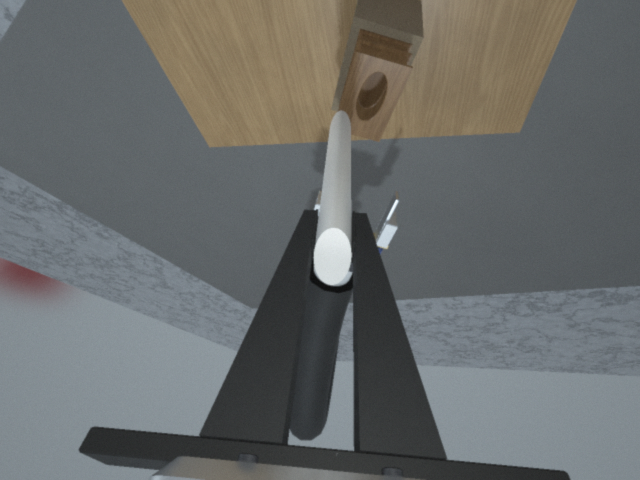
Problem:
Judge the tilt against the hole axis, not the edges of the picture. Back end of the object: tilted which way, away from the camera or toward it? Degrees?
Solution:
Toward the camera, 15°

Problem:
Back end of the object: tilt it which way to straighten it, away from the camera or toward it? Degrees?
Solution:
Away from the camera, 15°

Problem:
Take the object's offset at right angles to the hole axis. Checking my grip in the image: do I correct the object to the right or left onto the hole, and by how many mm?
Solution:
Right, 20 mm

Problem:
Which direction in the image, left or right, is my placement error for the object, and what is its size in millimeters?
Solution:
Left, 20 mm

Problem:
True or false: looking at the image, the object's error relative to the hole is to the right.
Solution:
False

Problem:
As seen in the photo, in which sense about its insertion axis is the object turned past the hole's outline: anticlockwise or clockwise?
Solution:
anticlockwise

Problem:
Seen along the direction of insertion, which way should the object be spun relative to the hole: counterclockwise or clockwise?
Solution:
It should be spun clockwise.

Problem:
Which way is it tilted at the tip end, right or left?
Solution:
left

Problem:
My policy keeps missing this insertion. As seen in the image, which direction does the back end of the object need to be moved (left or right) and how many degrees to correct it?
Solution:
Left, 4 degrees

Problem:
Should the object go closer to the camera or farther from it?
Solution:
Closer

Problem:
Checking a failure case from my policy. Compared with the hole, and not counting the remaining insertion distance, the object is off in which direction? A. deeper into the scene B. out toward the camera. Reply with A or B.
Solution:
A
